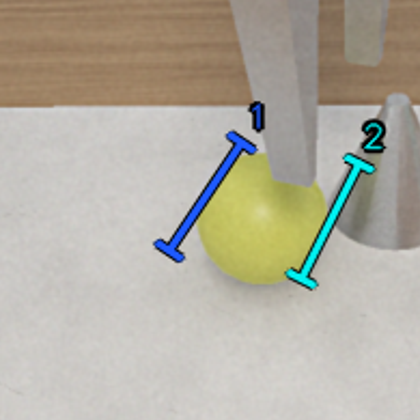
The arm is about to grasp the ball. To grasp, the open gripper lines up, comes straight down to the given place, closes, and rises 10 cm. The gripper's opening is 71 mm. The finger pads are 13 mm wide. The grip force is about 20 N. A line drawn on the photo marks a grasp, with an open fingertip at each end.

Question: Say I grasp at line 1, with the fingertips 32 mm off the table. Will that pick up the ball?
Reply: No
